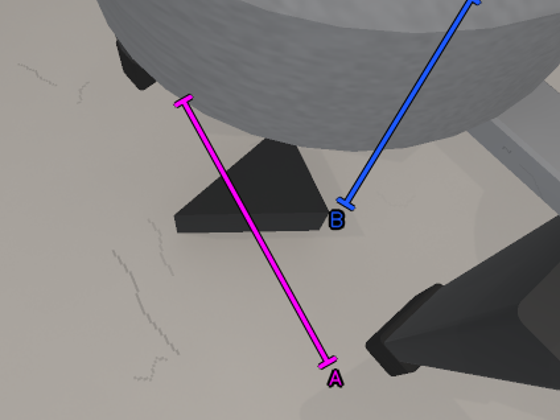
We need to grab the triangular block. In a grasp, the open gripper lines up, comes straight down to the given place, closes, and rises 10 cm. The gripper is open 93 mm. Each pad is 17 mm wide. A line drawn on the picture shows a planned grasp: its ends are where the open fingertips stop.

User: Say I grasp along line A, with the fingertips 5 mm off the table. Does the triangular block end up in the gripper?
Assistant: Yes
